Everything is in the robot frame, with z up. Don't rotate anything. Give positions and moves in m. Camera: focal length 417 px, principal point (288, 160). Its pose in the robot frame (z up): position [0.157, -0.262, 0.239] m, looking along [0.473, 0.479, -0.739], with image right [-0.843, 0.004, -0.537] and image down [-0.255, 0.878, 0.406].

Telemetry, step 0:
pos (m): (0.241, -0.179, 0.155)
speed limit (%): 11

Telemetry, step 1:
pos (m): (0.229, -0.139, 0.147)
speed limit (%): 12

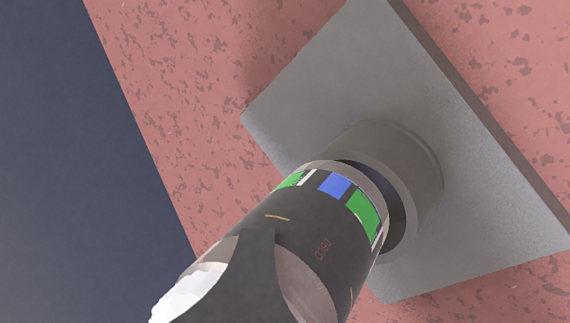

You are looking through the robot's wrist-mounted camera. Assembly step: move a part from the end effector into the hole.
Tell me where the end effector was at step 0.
(0.241, -0.179, 0.155)

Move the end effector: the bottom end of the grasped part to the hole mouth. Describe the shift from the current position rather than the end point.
(-0.005, 0.006, -0.013)
